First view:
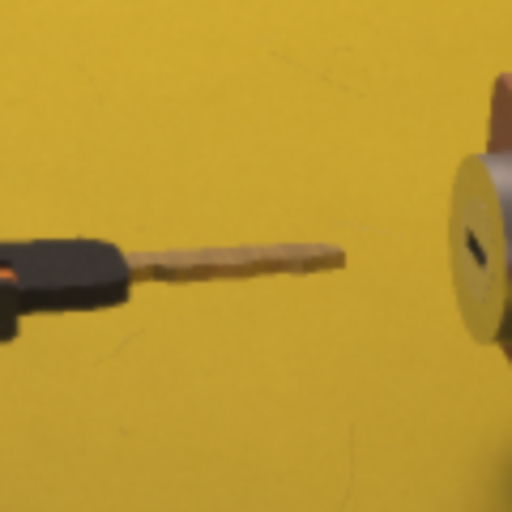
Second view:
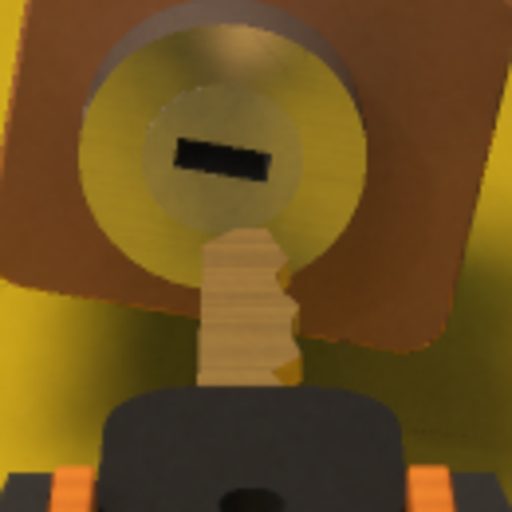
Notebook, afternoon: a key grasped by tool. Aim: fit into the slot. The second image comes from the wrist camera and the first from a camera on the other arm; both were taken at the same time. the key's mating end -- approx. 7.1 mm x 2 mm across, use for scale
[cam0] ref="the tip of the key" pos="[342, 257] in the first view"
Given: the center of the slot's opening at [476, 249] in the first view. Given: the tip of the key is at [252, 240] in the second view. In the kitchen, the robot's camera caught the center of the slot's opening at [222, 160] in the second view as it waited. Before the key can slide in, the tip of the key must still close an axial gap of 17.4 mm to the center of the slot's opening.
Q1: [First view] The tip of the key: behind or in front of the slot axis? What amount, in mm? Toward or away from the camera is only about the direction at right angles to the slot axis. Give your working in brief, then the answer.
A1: The first view: leading end at [342, 257], slot at [476, 249]
The second view: leading end at [252, 240], slot at [222, 160]
Let g be the gap along the axis, d the offset away from the first view's camera, and s the offset downward in the first view
s ≈ -0.1 mm
In the first view it looks 15.8 mm out along the axis: 0.96 g + 0.29 d = 15.8
In the second view it looks 2.4 mm across the axis (right is positive): -0.94 d + 0.34 s = 2.4
Solving: g = 17.2 mm, d = -2.6 mm
=> in front, 2.6 mm

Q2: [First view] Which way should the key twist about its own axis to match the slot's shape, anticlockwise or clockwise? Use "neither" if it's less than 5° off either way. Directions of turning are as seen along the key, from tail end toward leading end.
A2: clockwise

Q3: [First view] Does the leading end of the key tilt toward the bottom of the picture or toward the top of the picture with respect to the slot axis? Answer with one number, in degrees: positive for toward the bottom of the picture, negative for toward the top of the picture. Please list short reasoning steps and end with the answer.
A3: Leading end at [342, 257]
30 mm back along its center line: [90, 272]
If it were straight, that would be at [90, 273]
The difference has a component of 0.8 px toward the top of the picture
At about 8.73 px/mm, that's 0.8 / 8.73 = 0.1 mm
Its tail end leans asin(0.1 / 30) = 0° that way
=> 0
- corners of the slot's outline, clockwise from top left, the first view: [468, 225], [486, 254], [484, 274], [466, 244]
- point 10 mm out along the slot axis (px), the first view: [397, 254]
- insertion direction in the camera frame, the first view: [0.96, -0.04, 0.27]
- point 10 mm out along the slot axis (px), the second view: [221, 210]
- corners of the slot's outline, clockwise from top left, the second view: [178, 136], [272, 153], [266, 183], [172, 166]
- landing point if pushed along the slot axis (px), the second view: [252, 150]
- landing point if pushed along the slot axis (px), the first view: [482, 248]
